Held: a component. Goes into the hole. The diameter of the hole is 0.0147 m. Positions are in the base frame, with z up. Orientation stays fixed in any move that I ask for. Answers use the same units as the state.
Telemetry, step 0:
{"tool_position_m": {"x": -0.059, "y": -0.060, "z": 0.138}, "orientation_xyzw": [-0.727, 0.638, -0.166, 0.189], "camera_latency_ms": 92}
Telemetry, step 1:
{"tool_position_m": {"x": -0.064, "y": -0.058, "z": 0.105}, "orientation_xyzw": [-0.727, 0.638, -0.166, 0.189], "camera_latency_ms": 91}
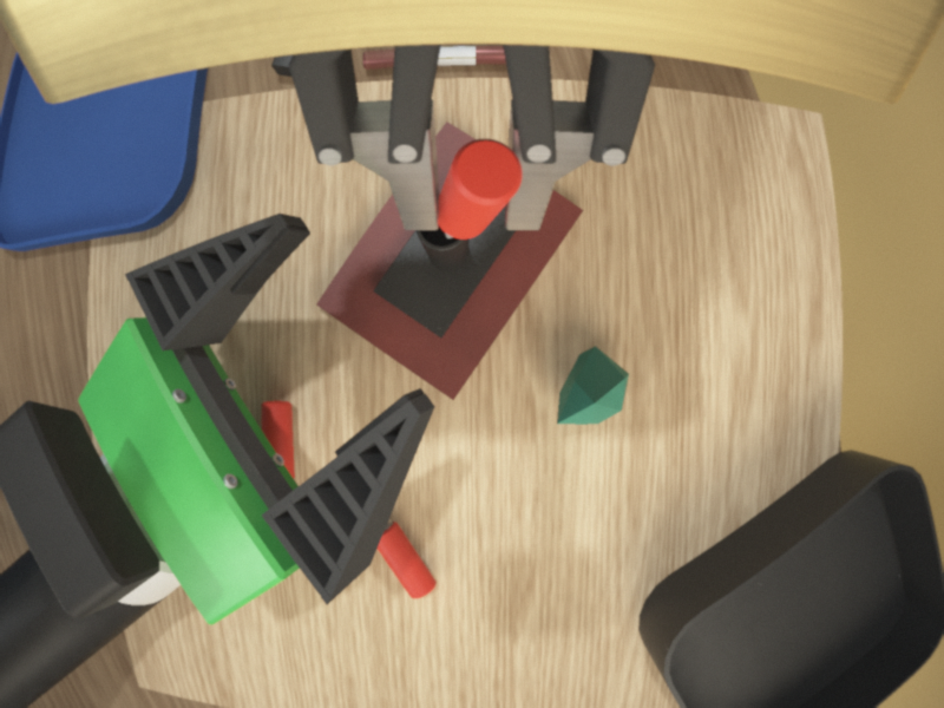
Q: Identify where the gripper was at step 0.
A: {"x": -0.059, "y": -0.060, "z": 0.138}
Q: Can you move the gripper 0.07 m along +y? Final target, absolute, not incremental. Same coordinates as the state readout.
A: {"x": -0.064, "y": 0.012, "z": 0.105}
